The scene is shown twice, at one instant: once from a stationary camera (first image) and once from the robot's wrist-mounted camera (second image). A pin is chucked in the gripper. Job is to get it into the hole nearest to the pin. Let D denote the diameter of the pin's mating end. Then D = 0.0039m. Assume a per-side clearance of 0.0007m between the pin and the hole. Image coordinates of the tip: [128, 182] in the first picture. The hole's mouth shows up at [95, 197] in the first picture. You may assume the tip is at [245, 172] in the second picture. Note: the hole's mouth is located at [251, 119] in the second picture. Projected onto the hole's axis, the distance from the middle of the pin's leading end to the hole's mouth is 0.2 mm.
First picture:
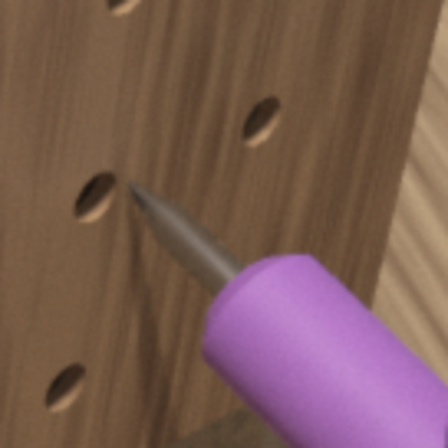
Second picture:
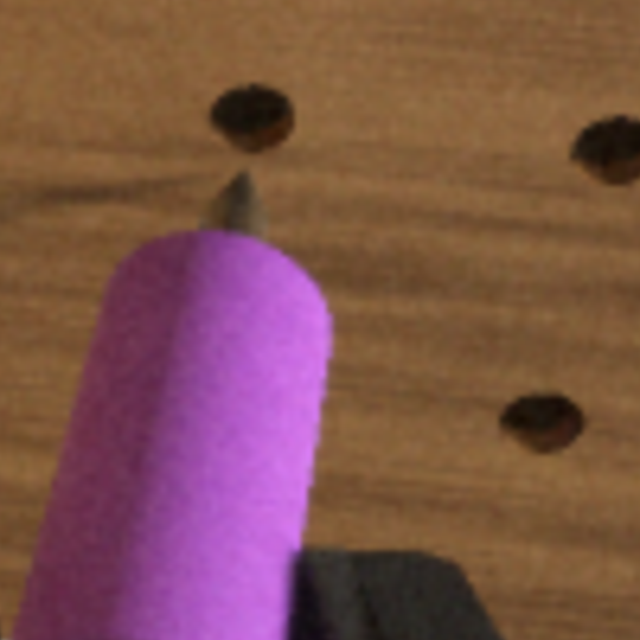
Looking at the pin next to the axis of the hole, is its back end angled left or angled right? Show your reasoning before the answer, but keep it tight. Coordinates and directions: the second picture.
Tip at [245, 172]
30 mm back along its center line: [187, 452]
If it were straight, that would be at [294, 490]
The difference has a component of 99.7 px left
At about 19.28 px/mm, that's 99.7 / 19.28 = 5.2 mm
Its back end leans asin(5.2 / 30) = 10° that way, so its tip points right
Answer: left

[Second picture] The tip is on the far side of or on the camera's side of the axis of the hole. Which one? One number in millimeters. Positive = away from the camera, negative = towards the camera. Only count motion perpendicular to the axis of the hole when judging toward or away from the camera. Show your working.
The second picture: tip at [245, 172], hole at [251, 119]
The first picture: tip at [128, 182], hole at [95, 197]
Let g be the gap along the axis, d the offset away from the second picture's camera, and s the offset to the right in the second picture
s ≈ -0.9 mm
In the second picture it looks 3.2 mm out along the axis: 0.56 g + 0.83 d = 3.2
In the first picture it looks 1.6 mm out along the axis: 0.85 g + 0.29 d - 0.45 s = 1.6
Solving: g = 0.1 mm, d = 3.8 mm
Answer: +3.8

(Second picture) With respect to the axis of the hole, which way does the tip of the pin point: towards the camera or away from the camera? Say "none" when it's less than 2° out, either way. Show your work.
Tip at [245, 172]
30 mm back along its center line: [187, 452]
If it were straight, that would be at [294, 490]
The difference has a component of 41.7 px towards the camera
At about 14.33 px/mm, that's 41.7 / 14.33 = 2.9 mm
Its back end leans asin(2.9 / 30) = 6° that way, so its tip points away from the camera
Answer: away
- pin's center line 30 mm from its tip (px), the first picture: [361, 411]
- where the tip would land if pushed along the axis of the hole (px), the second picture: [245, 170]
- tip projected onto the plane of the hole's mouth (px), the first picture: [126, 181]

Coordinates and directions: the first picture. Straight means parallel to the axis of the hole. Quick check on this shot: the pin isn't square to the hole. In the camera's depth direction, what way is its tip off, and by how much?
Toward the camera, 5°

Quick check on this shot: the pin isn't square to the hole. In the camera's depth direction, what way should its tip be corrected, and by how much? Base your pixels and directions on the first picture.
Away from the camera, 5°
